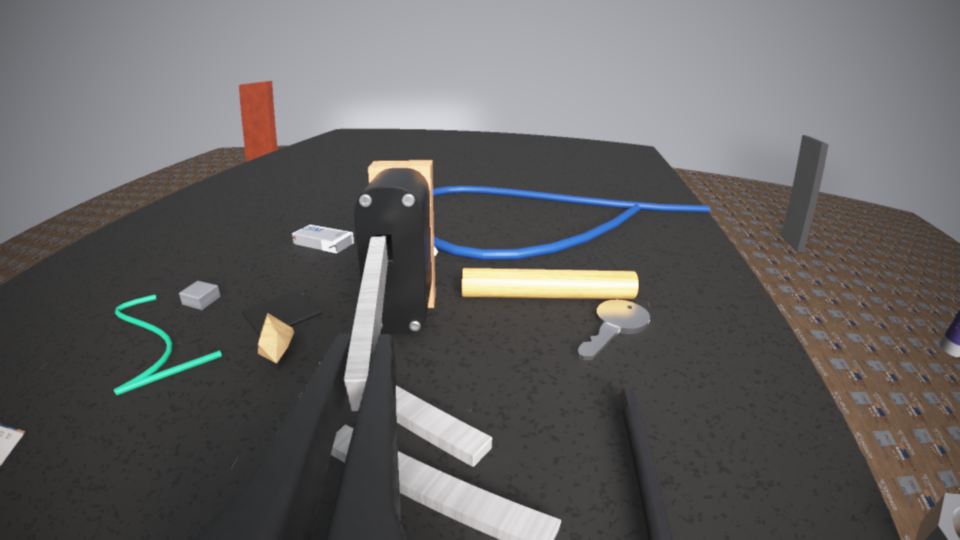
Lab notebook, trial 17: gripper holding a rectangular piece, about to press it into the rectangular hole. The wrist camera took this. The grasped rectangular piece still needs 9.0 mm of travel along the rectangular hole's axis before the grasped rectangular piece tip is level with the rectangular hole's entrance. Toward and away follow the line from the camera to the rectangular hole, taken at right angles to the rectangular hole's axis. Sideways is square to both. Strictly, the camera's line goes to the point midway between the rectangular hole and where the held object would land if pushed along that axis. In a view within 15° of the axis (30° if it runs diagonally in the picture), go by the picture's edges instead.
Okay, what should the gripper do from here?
Swing the rectangular piece's rear end 7 degrees left, pivoting on its tip. Move the rectangular piece 1.6 mm right and 3.1 mm farther from the camera. Then guide it straight in.

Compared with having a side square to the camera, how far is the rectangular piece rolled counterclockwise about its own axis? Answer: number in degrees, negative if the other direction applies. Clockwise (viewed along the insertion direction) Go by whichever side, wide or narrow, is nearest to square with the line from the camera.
14
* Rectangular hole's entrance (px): (384, 248)
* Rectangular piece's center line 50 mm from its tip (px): (368, 322)
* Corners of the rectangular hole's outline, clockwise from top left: (375, 235), (390, 235), (392, 260), (377, 260)
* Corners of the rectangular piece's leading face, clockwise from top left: (371, 237), (385, 236), (387, 260), (373, 261)
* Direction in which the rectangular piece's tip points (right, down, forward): [-0.12, -0.48, 0.87]
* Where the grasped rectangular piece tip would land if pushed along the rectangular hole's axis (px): (383, 240)
